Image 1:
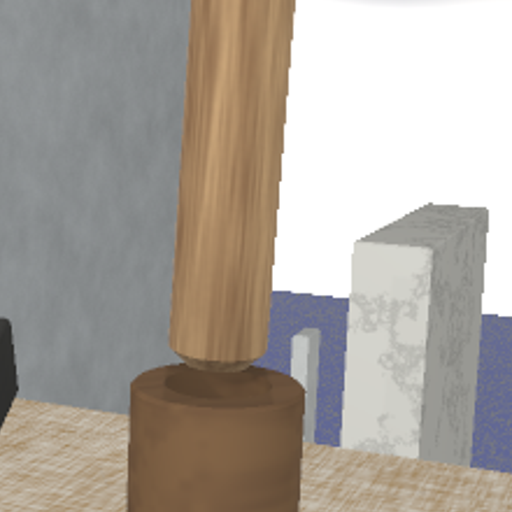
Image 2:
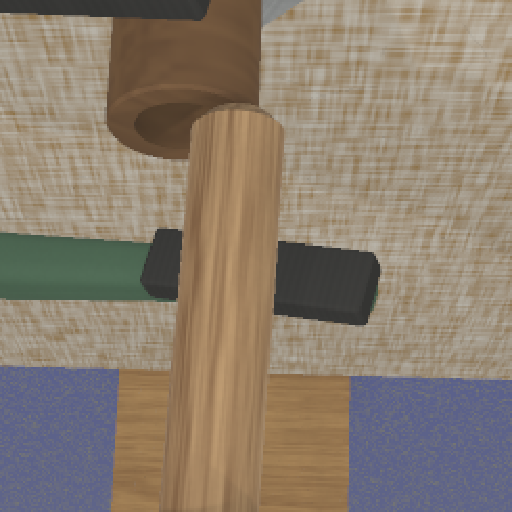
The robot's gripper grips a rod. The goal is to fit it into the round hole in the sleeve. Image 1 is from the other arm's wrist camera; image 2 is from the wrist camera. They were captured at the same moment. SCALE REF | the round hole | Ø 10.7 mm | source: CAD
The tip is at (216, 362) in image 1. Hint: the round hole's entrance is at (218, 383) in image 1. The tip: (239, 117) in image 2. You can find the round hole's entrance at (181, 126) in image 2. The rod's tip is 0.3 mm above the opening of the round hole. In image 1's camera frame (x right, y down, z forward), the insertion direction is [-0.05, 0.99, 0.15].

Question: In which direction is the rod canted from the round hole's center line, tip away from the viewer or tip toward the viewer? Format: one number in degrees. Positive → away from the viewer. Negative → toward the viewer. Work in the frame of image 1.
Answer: 3

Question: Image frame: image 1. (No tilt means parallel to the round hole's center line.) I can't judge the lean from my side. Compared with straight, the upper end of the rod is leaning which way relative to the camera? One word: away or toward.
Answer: toward

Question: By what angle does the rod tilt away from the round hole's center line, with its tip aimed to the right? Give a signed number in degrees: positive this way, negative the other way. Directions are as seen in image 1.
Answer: -2

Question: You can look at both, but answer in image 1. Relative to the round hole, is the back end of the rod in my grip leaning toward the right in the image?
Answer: Yes

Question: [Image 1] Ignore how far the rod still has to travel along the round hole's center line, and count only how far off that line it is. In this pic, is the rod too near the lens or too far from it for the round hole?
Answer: Too far

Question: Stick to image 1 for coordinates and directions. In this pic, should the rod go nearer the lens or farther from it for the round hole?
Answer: Nearer
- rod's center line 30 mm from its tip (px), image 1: (238, 73)
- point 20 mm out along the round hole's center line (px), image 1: (226, 181)
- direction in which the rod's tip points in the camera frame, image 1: [-0.08, 0.98, 0.20]
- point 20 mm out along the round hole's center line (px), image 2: (172, 292)
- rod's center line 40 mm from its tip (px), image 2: (211, 473)
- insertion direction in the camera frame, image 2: [0.06, -0.96, 0.28]
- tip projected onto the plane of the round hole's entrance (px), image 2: (239, 114)
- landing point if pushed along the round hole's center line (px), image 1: (216, 365)
